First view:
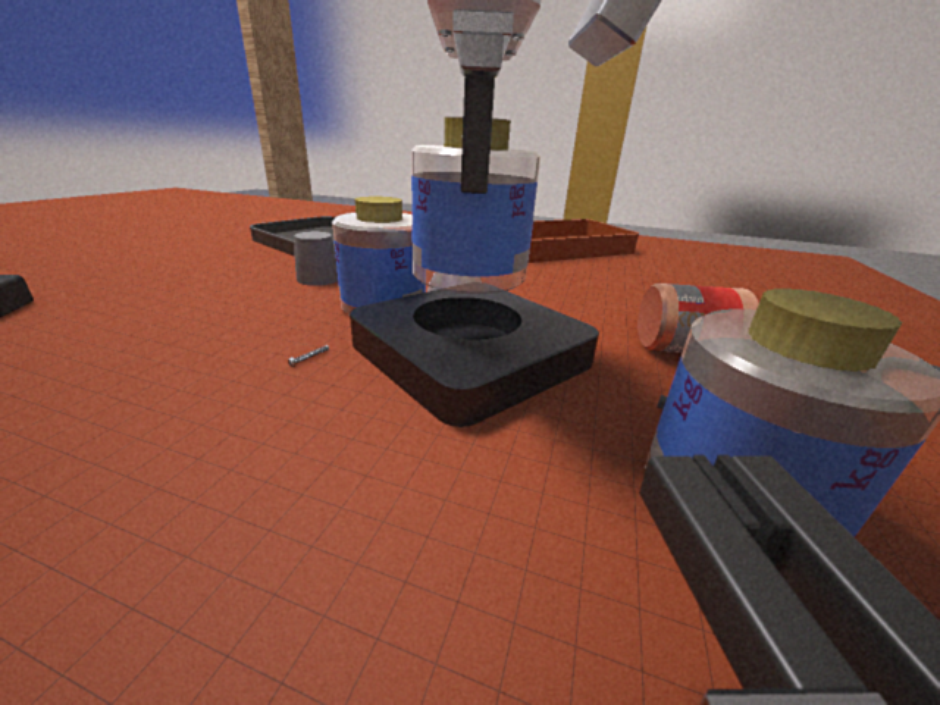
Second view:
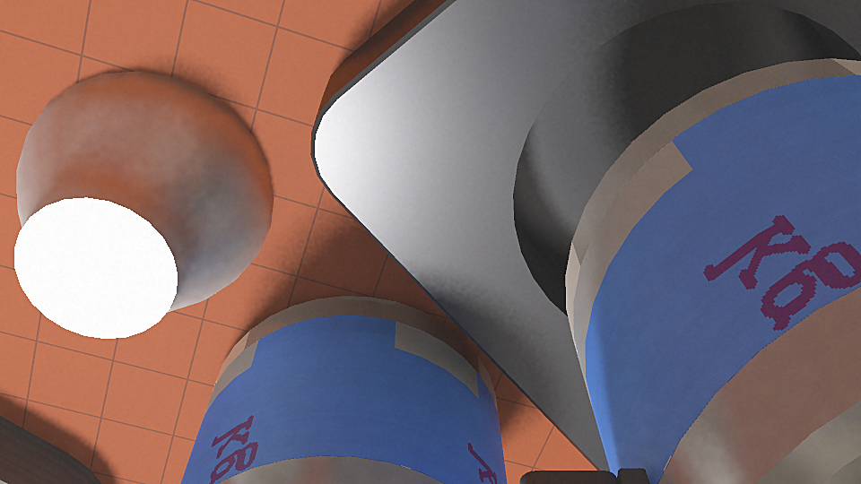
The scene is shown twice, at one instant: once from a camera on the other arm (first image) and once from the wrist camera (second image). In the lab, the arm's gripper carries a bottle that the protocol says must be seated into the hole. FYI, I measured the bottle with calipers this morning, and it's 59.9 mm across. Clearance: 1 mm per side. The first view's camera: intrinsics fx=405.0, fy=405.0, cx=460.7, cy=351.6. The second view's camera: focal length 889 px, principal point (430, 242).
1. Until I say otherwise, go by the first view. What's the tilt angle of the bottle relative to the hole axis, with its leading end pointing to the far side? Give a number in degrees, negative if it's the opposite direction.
0
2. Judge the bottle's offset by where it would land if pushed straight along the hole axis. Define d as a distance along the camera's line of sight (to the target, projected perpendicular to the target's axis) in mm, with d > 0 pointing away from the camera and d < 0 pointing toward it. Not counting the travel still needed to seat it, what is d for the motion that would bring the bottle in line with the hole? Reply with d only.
4
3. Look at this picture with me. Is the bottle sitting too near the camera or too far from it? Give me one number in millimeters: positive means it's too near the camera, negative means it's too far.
+4 mm
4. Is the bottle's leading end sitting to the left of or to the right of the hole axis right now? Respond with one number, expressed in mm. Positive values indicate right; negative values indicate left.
0
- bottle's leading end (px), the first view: (469, 276)
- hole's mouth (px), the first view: (467, 315)
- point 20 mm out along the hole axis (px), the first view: (469, 282)
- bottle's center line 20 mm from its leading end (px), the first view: (471, 238)
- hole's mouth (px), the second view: (703, 194)
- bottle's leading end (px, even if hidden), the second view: (779, 267)
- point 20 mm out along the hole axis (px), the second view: (743, 251)
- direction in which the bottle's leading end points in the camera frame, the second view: [-0.02, -0.45, 0.89]
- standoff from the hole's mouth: 24 mm
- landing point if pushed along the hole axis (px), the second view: (725, 195)
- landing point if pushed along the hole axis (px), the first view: (467, 318)
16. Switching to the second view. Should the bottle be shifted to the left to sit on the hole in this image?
Yes
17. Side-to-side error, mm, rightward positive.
4 mm
